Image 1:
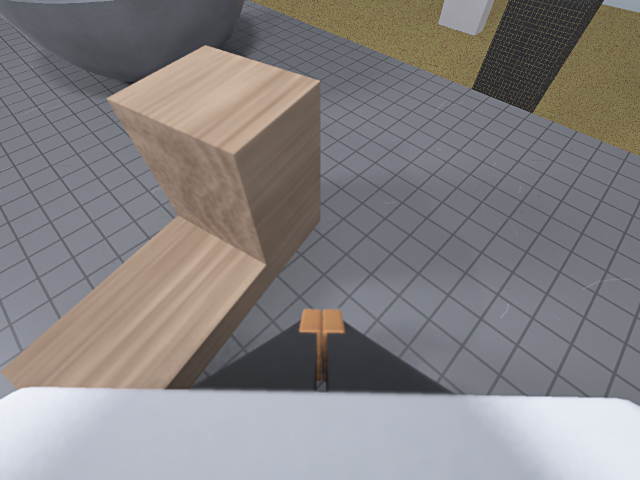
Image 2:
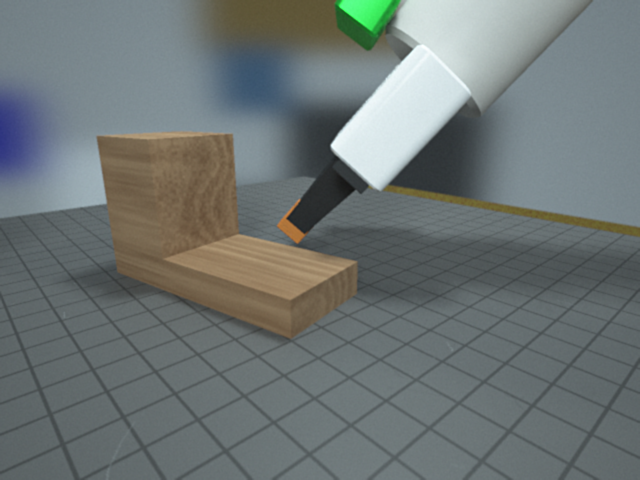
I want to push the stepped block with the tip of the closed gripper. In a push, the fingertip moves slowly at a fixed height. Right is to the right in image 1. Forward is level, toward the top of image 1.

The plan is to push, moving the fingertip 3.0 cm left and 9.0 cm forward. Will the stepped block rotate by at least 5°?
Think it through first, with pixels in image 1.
The push goes from (322, 331) to (267, 171).
In image 1, it goes mostly up.
The center of mass is at (217, 216). Projected to the push's height, it's at (228, 239).
The push's line passes right of the center of mass.
Pushing up, right of the center of mass, turns it counterclockwise.
Answer: Yes
